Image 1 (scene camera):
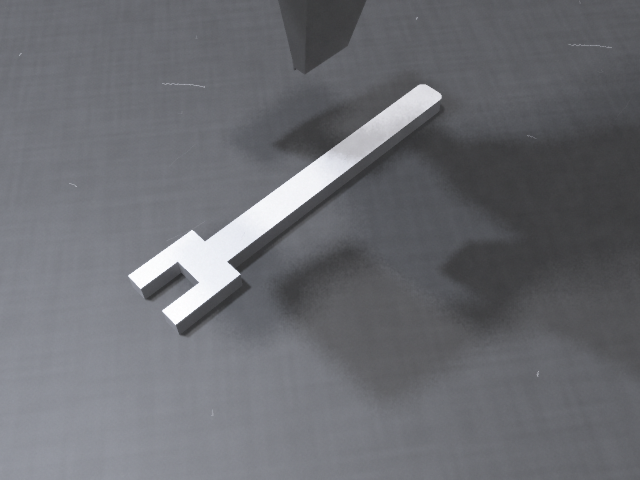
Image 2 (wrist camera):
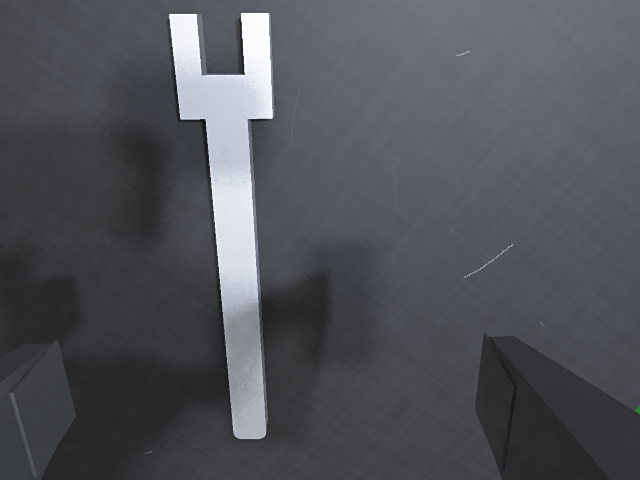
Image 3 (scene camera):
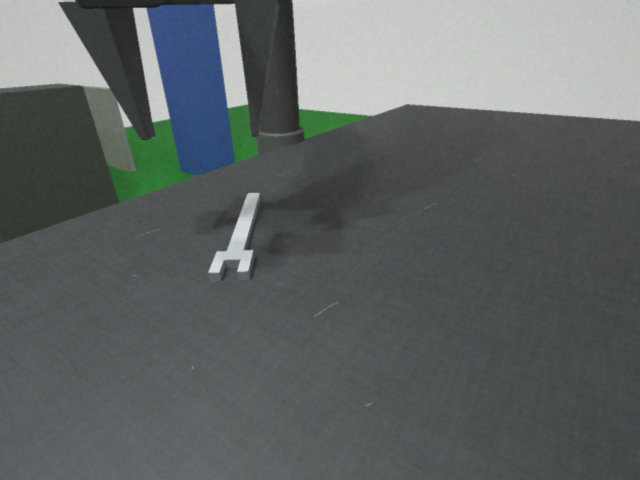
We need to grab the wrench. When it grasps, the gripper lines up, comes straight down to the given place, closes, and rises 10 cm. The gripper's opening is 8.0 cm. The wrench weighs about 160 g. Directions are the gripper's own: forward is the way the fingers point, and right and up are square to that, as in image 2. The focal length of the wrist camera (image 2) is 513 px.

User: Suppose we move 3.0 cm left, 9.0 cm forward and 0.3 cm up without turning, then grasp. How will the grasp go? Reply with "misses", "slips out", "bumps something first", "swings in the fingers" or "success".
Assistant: success
